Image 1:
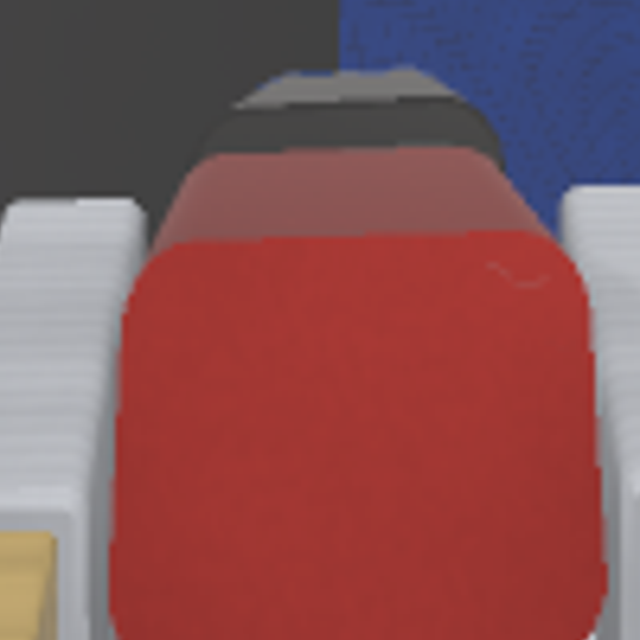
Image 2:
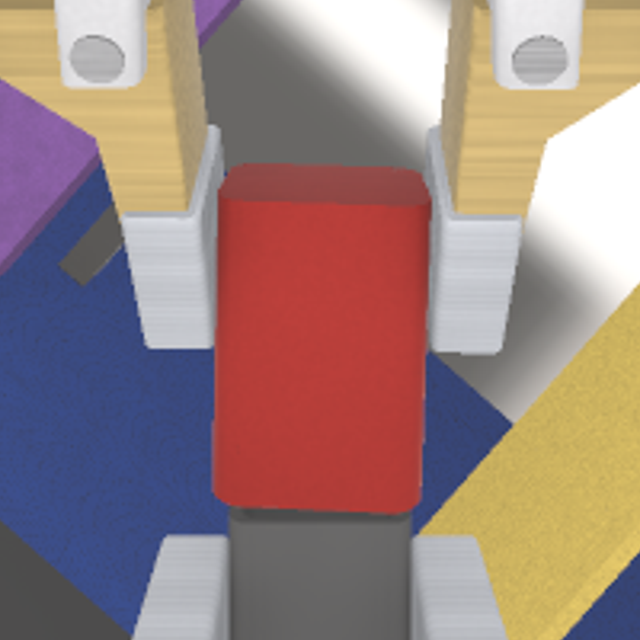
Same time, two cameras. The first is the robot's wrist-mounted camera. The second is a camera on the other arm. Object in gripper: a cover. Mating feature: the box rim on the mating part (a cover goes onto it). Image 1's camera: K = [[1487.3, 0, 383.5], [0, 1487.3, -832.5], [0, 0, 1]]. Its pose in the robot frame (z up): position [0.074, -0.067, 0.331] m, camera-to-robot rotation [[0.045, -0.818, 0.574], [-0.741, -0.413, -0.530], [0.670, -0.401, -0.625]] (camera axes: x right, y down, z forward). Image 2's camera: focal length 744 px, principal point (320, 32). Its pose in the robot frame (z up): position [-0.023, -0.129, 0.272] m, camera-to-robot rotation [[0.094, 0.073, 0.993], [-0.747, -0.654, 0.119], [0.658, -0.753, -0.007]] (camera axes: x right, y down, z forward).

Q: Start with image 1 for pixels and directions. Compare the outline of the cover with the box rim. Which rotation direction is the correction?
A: Counterclockwise

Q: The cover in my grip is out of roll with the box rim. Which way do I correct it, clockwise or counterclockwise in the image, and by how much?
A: Counterclockwise, by 2°.

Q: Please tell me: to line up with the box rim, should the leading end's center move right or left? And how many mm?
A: 0 mm

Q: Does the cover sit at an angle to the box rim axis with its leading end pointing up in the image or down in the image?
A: up
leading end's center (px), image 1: (343, 293)
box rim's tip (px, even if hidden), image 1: (347, 288)
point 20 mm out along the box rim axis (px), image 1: (346, 340)
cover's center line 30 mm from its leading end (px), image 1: (356, 418)
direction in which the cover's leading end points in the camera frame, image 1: [-0.05, 0.46, 0.89]
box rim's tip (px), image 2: (320, 484)
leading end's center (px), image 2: (317, 462)
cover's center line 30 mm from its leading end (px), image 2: (324, 218)
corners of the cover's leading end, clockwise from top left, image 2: (229, 418), (410, 425), (424, 517), (207, 507)
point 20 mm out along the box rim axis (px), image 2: (320, 319)
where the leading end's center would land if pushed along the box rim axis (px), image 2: (317, 484)
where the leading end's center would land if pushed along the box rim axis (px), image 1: (343, 288)

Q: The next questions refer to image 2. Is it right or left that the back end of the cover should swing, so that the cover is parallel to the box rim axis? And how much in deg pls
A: left, 1 deg
